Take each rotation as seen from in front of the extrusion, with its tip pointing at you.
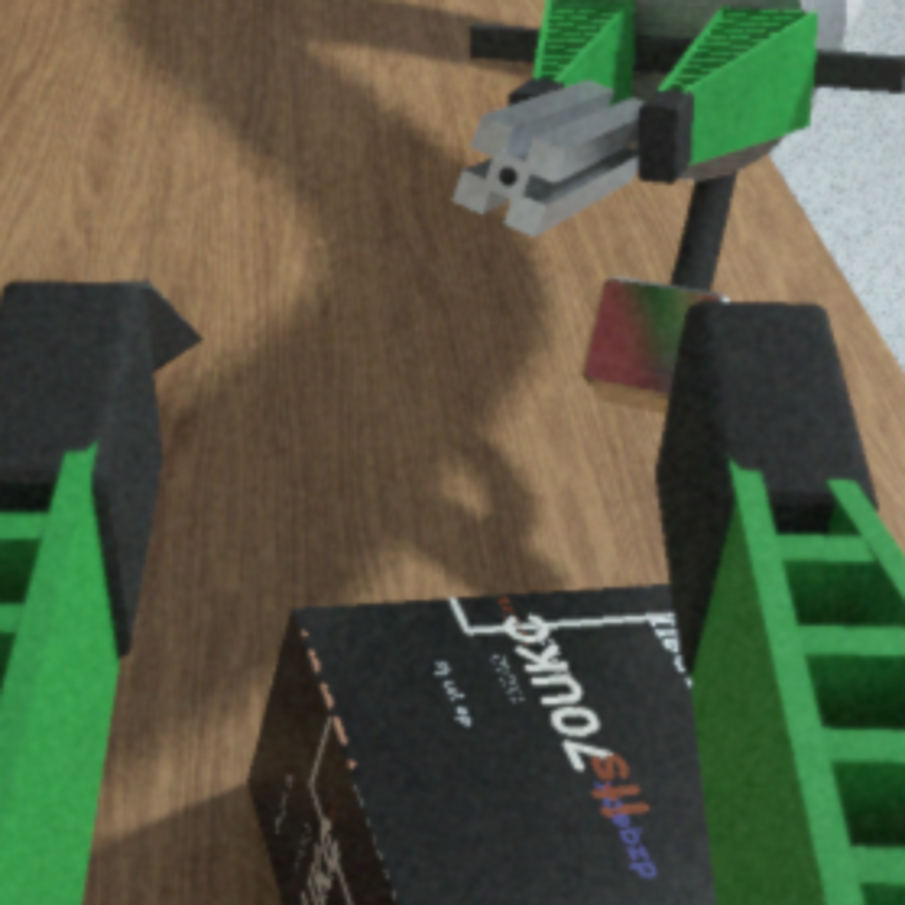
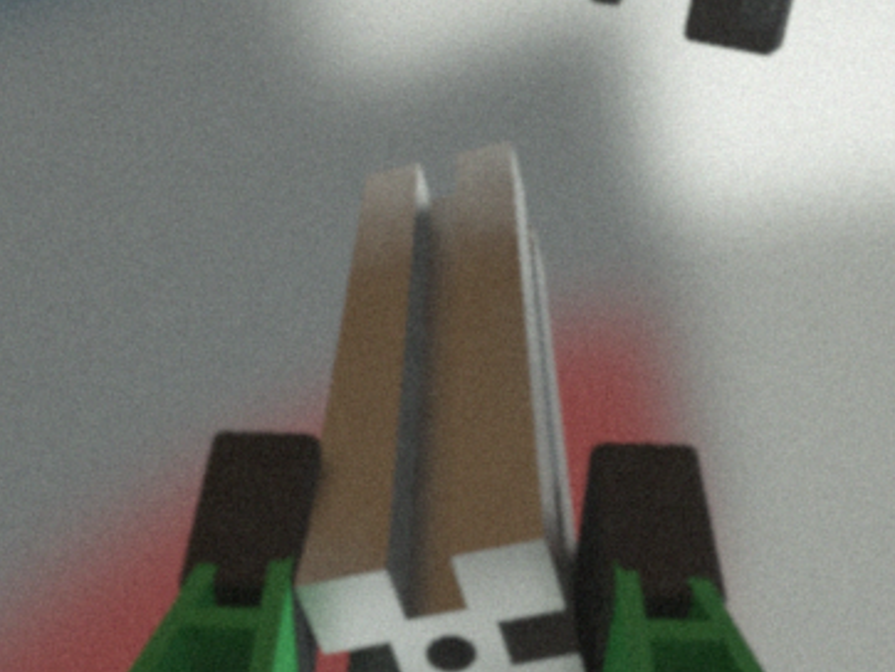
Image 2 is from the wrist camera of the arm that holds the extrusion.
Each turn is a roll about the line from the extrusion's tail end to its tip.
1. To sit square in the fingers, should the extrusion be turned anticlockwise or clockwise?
Anticlockwise
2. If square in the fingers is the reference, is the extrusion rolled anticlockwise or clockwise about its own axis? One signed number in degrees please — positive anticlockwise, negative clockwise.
-17
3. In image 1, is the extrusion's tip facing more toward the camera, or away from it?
Toward
